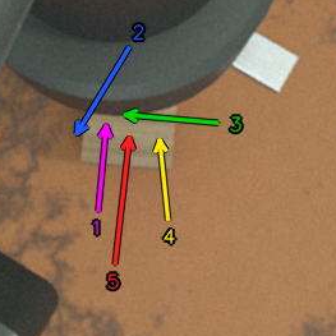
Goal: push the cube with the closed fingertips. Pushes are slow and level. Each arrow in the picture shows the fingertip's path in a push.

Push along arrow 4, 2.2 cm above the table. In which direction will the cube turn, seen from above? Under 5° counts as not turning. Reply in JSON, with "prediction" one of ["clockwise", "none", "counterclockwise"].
{"prediction": "counterclockwise"}
